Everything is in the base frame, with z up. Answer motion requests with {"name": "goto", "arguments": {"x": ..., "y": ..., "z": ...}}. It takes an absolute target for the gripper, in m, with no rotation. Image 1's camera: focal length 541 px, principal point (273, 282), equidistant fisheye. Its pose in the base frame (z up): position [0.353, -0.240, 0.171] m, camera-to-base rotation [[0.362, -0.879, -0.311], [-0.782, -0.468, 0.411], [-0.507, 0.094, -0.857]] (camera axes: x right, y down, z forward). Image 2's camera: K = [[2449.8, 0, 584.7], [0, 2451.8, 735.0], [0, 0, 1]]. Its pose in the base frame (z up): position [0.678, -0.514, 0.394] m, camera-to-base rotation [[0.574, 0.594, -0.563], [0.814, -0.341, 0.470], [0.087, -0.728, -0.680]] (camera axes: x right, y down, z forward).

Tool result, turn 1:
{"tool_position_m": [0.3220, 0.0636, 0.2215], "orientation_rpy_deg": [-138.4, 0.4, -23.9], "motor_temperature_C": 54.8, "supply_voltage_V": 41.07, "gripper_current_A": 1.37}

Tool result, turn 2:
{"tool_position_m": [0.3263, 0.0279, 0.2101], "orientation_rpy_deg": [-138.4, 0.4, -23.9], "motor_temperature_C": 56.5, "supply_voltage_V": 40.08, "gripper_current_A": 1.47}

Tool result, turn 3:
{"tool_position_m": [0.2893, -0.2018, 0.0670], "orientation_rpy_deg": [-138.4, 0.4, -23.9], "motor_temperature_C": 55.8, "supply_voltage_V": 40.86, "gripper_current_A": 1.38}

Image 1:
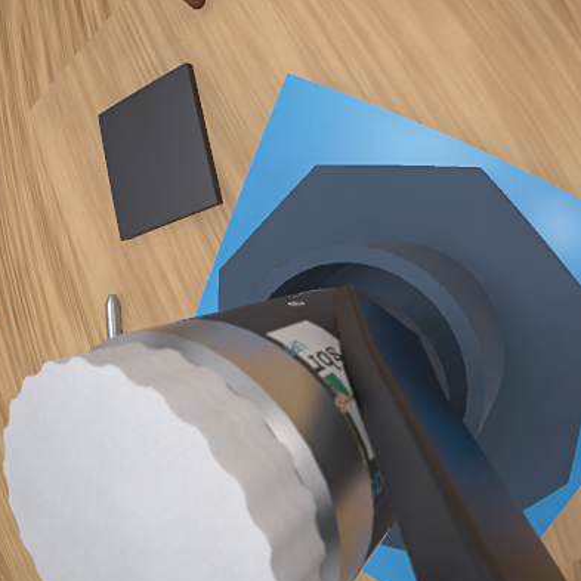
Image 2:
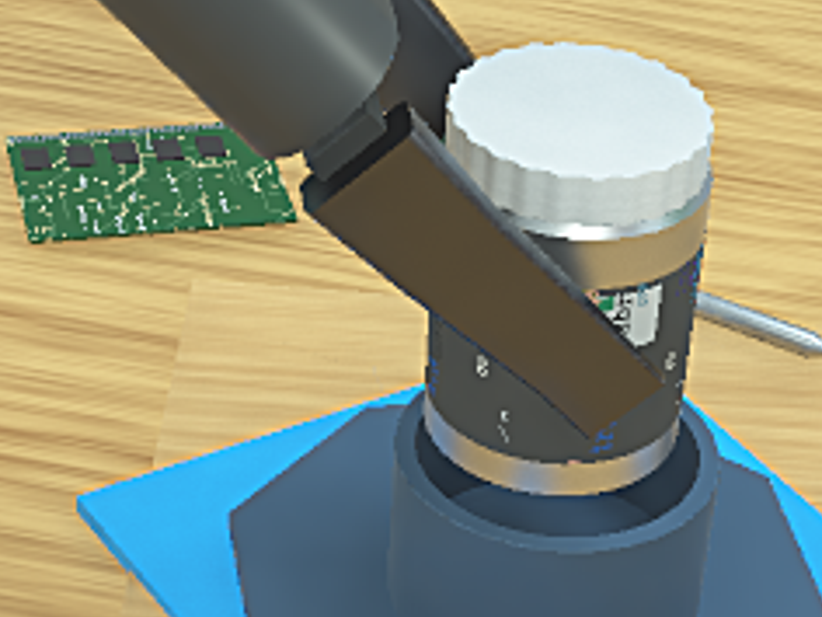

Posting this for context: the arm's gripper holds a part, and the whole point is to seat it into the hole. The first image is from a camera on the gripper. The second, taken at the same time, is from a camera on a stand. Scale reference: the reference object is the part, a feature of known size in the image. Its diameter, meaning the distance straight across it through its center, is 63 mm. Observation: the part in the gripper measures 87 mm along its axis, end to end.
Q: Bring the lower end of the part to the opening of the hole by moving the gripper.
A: {"name": "goto", "arguments": {"x": 0.2903, "y": -0.1995, "z": 0.0592}}
